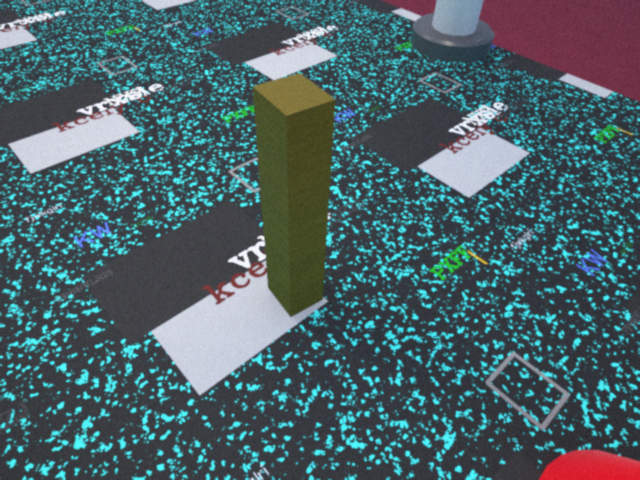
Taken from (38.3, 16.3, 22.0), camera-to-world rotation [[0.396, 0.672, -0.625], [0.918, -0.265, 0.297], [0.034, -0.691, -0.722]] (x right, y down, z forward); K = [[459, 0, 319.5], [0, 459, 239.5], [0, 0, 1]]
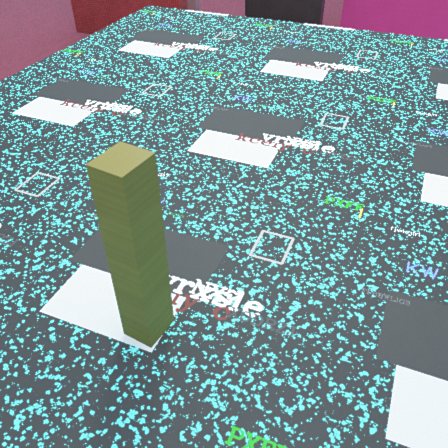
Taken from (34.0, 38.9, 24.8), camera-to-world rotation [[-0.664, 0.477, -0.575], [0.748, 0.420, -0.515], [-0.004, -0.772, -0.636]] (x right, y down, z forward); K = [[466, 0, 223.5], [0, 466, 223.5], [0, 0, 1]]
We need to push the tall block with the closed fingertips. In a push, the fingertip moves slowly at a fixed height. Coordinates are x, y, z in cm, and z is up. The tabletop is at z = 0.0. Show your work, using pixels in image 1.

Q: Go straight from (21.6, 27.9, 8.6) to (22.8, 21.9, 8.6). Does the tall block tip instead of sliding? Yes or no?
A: Center of mass: (294, 214)
Path: (390, 142) to (289, 182)
The push is 8.6 cm up, and the edge of the base is 1.1 cm past the center of mass.
Tipping takes table friction over about 0.1, and most tables have more.
Answer: Yes
